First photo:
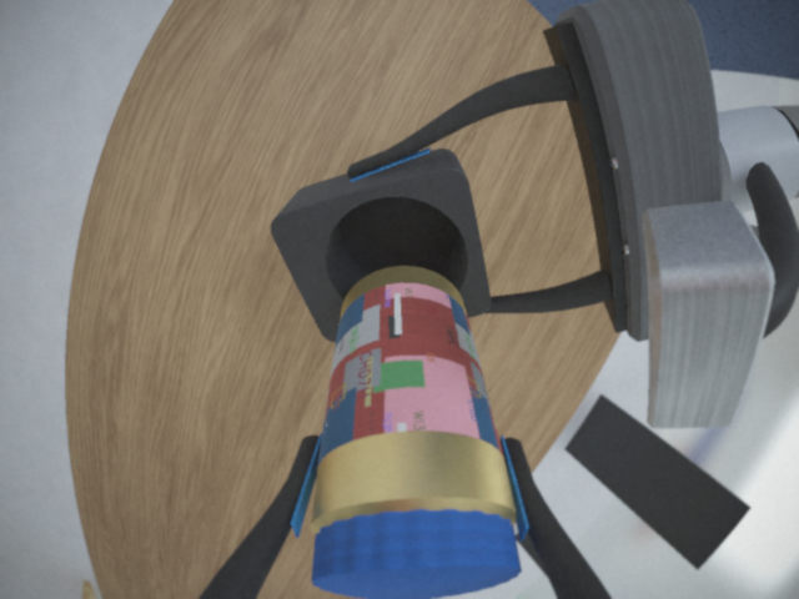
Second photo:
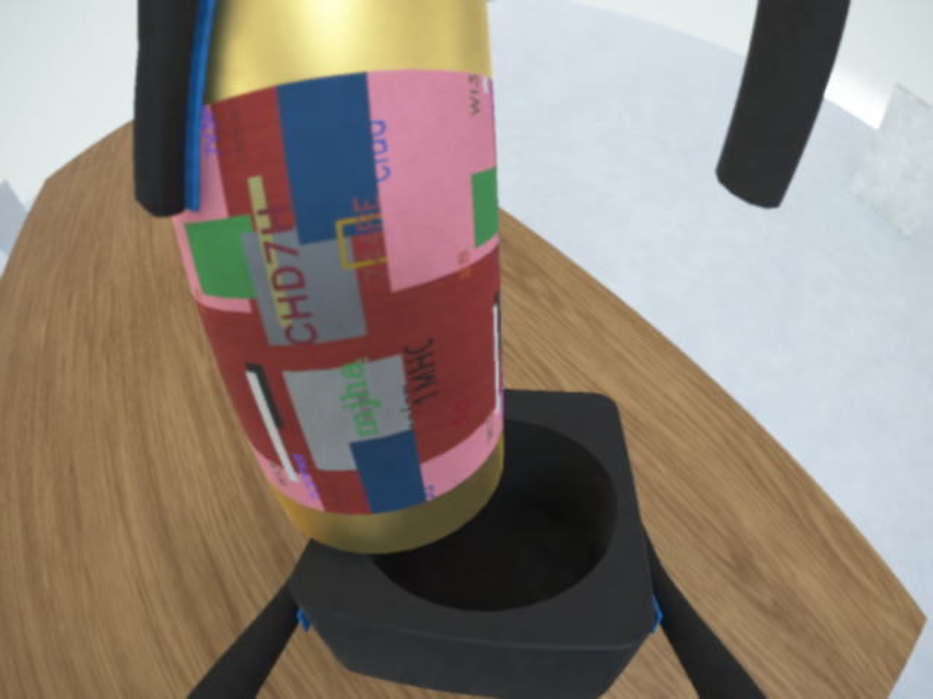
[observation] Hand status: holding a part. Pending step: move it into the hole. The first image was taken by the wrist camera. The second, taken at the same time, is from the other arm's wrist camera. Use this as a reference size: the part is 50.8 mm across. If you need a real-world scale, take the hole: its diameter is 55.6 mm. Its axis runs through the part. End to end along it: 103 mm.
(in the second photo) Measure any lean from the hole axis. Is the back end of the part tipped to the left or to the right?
left
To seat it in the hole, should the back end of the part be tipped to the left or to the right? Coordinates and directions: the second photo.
right
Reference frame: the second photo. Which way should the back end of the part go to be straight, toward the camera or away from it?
Away from the camera, by 3°.
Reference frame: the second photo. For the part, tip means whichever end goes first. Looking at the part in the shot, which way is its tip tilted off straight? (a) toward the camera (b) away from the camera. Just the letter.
b
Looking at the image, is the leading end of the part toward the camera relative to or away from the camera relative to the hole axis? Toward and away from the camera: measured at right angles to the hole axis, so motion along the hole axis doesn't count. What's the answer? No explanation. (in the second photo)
away
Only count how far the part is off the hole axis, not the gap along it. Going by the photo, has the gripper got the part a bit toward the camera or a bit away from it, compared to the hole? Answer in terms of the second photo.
A bit away from the camera, 9.8 mm.
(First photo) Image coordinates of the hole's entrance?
(396, 265)
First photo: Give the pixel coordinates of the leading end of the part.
(403, 317)
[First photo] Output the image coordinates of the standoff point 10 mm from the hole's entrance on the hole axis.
(395, 278)
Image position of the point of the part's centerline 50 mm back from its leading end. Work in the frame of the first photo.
(408, 416)
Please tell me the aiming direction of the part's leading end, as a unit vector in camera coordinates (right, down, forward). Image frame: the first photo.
[-0.02, -0.56, 0.83]
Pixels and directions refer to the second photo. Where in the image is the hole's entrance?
(486, 495)
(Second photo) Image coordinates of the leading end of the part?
(387, 462)
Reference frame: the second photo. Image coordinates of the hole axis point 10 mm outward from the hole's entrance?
(486, 461)
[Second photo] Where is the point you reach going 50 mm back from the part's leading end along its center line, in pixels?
(341, 238)
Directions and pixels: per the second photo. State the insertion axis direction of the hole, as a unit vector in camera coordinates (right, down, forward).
[0.04, 0.90, 0.44]
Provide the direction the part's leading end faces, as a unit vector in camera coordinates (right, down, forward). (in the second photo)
[0.06, 0.87, 0.49]
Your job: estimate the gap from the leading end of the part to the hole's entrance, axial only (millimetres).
3.7 mm
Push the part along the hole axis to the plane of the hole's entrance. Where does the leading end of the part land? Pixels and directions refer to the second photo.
(390, 474)
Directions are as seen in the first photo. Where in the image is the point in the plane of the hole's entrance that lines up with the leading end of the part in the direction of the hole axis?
(403, 311)
